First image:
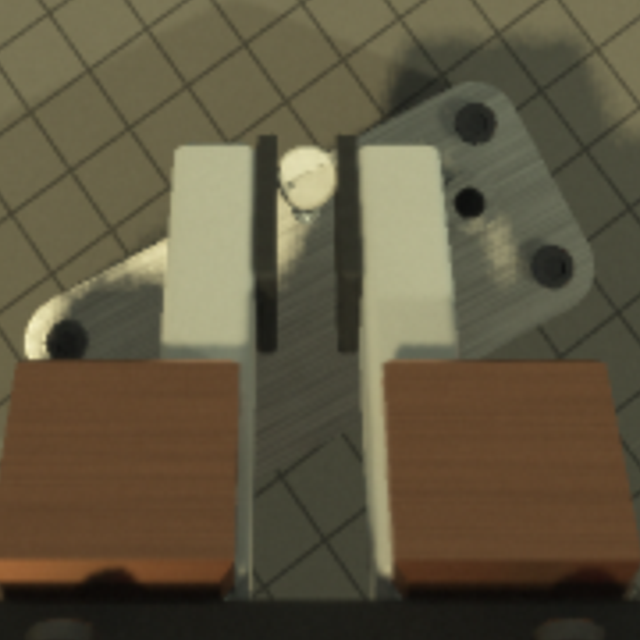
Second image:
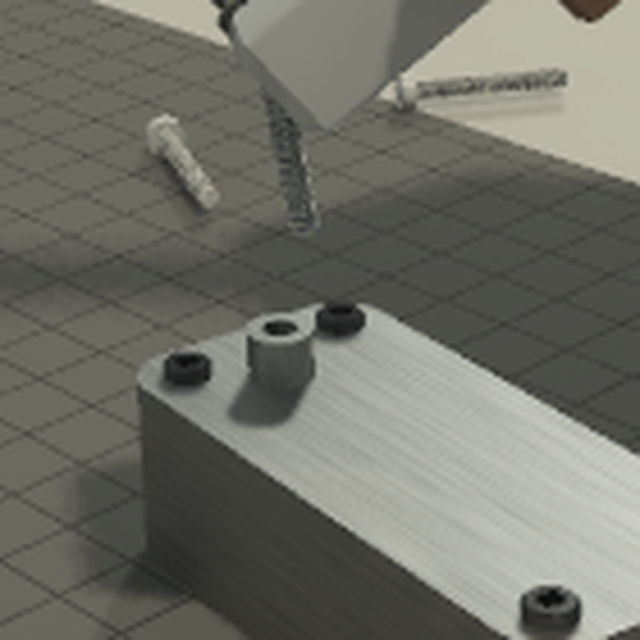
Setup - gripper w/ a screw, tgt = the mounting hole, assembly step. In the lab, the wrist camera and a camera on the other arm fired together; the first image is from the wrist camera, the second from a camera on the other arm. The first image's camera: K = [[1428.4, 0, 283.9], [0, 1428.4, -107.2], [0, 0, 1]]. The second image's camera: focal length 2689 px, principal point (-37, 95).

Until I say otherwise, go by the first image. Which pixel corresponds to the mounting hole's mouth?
(469, 203)
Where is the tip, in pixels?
(305, 211)
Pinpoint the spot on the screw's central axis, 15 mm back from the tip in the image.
(306, 192)
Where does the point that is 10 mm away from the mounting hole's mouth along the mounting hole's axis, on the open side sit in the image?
(480, 206)
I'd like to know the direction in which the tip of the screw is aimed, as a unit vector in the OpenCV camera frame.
[0.01, 0.33, 0.94]
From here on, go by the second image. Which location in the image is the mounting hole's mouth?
(280, 328)
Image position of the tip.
(305, 230)
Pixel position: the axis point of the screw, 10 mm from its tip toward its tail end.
(285, 137)
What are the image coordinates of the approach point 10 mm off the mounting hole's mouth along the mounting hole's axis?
(277, 242)
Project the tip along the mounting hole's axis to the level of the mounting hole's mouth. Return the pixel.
(310, 419)
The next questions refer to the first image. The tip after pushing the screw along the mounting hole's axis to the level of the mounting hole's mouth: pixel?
(303, 204)
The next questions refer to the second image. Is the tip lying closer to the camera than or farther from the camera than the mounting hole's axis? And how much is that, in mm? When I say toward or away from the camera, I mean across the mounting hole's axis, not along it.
20.5 mm closer
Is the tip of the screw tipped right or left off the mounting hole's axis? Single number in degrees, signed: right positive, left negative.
+9
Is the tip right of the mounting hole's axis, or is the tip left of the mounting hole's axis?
Right
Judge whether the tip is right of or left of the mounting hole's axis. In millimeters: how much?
2.8 mm right
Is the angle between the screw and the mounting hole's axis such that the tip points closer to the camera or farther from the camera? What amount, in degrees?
2° farther
